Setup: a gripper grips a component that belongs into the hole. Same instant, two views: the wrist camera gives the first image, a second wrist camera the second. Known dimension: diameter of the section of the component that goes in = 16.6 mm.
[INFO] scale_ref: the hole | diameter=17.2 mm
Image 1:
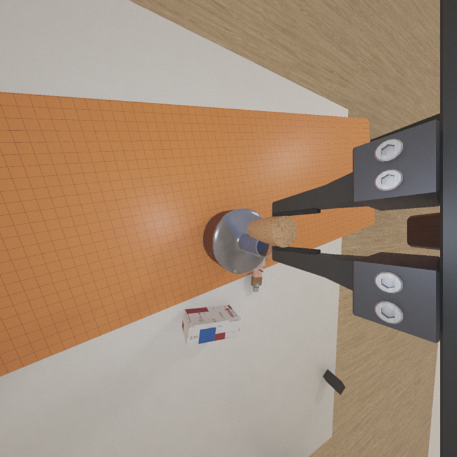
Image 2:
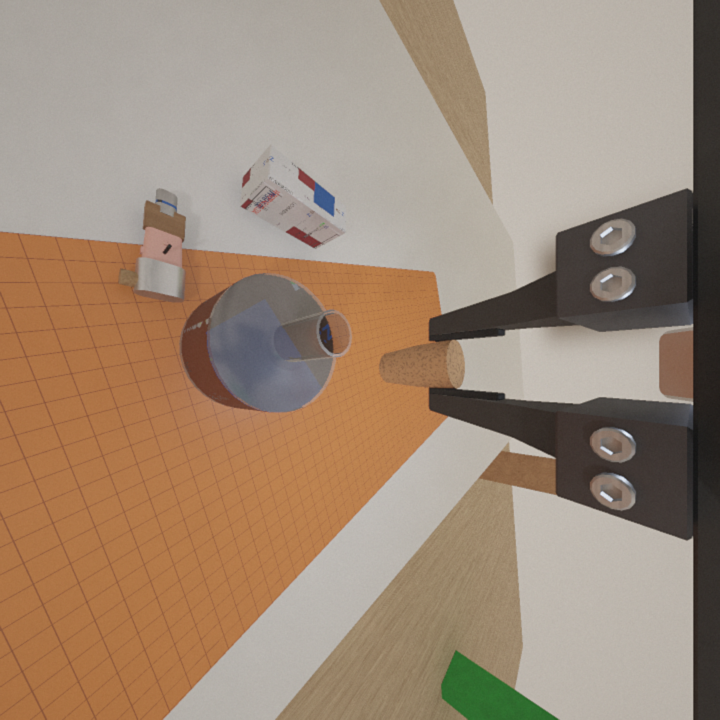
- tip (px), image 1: (255, 229)
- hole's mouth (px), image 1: (265, 246)
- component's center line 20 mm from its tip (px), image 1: (273, 230)
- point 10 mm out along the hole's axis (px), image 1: (273, 248)
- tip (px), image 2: (388, 367)
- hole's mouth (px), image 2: (335, 333)
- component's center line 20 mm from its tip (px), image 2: (430, 365)
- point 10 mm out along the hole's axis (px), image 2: (353, 329)
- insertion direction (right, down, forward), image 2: [-0.77, 0.06, 0.64]
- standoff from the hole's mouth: 12.6 mm
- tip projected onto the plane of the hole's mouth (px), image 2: (366, 369)
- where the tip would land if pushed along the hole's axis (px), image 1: (246, 228)
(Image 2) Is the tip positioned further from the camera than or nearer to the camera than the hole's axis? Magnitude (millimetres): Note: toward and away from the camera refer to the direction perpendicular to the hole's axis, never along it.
further, 16.7 mm
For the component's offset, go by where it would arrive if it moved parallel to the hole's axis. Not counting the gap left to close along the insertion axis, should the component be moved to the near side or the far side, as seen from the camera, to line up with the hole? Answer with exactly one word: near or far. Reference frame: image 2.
near
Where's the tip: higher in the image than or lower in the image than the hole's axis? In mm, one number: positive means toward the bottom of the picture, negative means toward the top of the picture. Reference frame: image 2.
17.2
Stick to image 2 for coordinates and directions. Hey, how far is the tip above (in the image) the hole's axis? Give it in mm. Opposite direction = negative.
-17.2
